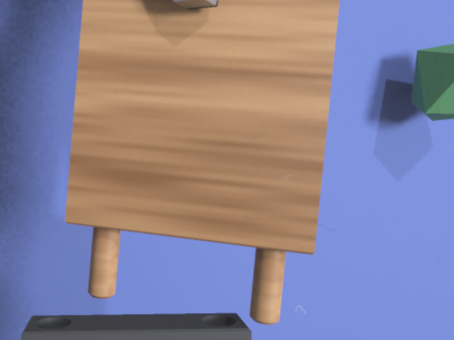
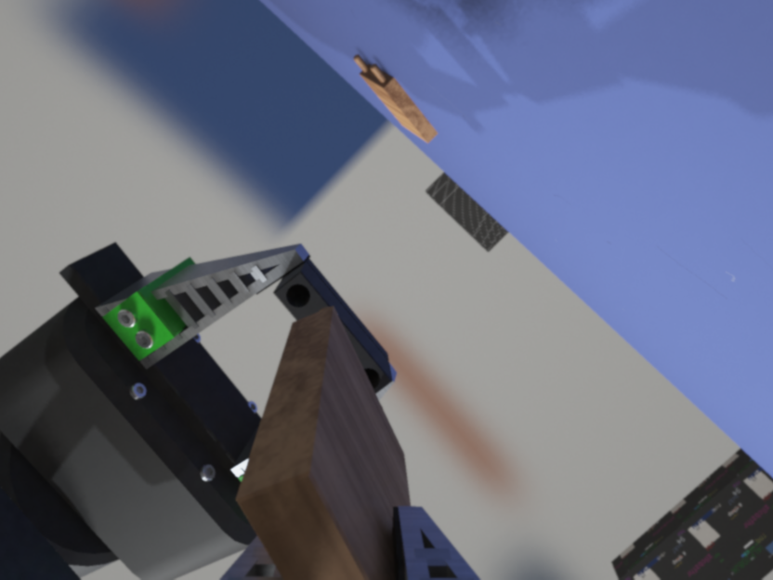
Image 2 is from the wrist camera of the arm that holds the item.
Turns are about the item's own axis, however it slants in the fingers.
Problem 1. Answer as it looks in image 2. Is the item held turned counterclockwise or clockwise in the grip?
Counterclockwise

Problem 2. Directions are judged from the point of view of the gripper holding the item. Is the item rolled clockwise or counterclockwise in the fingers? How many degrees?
25 degrees counterclockwise
